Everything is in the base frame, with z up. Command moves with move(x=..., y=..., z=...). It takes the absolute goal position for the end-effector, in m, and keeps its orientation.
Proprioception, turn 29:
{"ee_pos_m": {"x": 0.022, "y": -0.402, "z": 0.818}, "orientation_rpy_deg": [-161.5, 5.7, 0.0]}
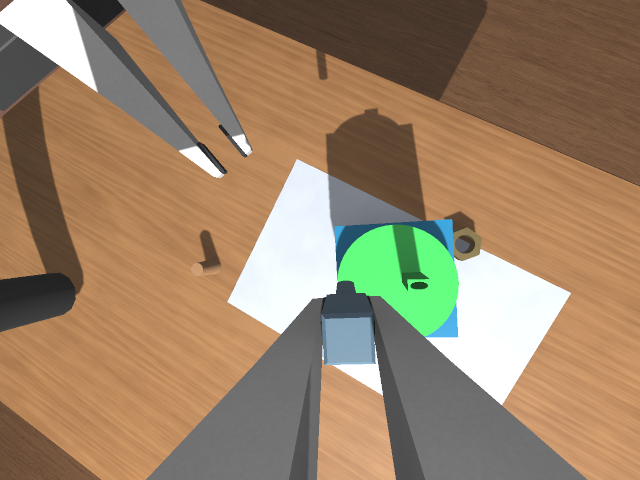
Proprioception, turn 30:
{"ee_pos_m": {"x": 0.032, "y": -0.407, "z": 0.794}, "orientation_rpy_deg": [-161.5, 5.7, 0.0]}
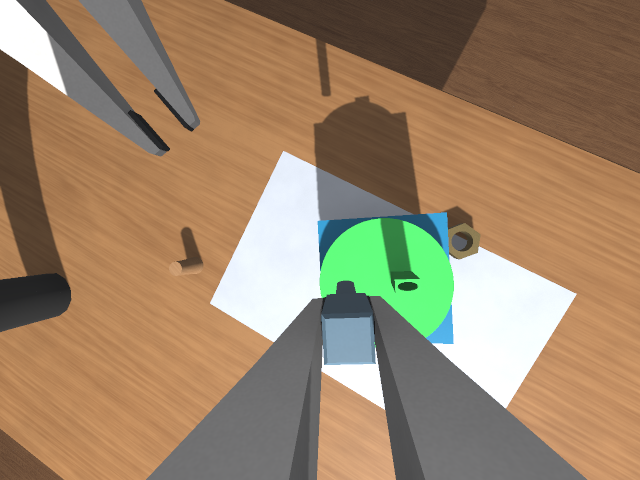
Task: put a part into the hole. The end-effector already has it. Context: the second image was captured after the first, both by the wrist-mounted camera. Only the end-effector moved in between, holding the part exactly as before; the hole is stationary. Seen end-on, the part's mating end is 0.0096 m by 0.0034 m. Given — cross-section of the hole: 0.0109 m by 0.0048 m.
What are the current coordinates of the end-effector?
{"x": 0.032, "y": -0.407, "z": 0.794}
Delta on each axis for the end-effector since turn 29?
{"x": 0.010, "y": -0.005, "z": -0.024}
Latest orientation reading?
[-161.5, 5.7, 0.0]
